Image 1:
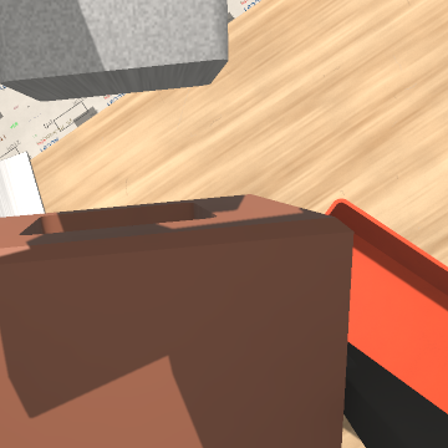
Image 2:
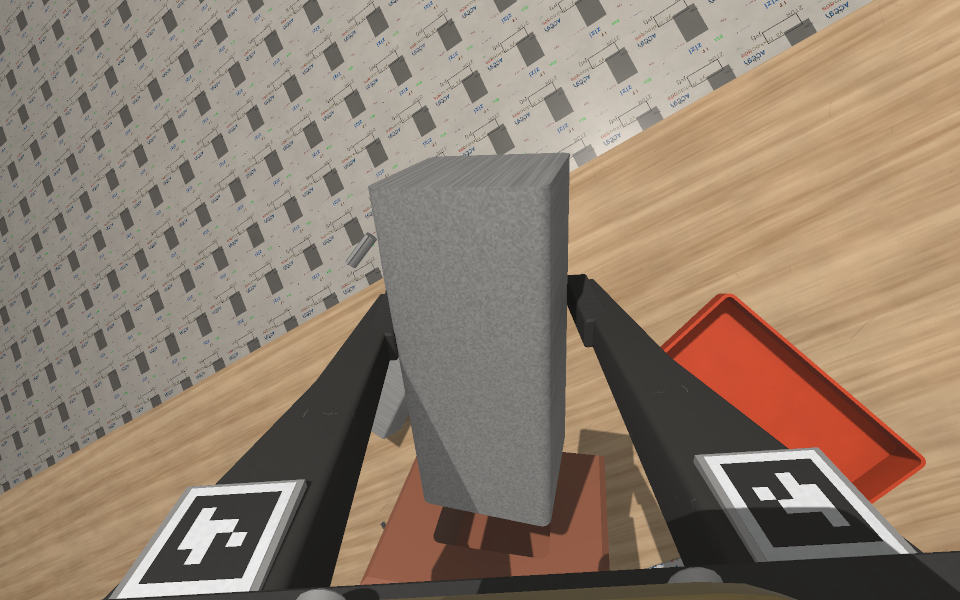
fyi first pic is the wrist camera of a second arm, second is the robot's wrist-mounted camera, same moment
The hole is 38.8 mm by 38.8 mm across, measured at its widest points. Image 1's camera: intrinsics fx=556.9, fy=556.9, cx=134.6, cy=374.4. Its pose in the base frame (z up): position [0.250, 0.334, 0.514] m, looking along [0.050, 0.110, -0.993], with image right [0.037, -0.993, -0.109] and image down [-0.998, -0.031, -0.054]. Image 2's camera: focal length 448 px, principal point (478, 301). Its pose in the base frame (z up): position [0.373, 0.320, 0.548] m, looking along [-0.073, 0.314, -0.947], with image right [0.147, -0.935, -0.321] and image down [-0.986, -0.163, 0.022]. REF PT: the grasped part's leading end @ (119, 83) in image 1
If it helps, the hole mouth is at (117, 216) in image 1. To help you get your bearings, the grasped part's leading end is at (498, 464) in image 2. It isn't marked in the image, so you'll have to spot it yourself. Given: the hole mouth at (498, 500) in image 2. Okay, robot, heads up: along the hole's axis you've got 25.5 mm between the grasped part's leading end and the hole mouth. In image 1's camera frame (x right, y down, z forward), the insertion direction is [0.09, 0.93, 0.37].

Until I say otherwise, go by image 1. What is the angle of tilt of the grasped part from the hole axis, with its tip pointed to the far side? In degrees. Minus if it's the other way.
0
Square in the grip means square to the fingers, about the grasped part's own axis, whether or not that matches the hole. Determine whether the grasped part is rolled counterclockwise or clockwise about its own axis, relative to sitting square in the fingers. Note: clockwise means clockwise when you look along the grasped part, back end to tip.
clockwise
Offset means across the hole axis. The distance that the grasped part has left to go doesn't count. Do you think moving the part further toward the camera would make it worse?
Yes
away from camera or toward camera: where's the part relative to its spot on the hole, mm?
toward camera, 6.5 mm
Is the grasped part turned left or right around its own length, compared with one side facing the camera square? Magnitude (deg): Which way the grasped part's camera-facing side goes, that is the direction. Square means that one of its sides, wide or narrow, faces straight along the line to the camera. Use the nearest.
left, 3°
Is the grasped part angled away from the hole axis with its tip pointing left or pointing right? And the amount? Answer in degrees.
0°
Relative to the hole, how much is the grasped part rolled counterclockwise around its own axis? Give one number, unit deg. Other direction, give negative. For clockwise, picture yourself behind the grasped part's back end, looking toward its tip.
-4
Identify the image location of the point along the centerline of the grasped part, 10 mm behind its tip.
(114, 24)
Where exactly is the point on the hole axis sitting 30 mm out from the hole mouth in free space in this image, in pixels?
(103, 64)
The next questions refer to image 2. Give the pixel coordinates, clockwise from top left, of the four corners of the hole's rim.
(459, 455), (555, 465), (548, 559), (431, 541)
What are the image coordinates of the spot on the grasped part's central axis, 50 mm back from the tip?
(489, 330)
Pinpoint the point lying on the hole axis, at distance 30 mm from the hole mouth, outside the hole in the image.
(493, 438)
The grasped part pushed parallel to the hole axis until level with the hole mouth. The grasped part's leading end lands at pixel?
(502, 517)
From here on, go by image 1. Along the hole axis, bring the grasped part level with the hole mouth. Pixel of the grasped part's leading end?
(130, 218)
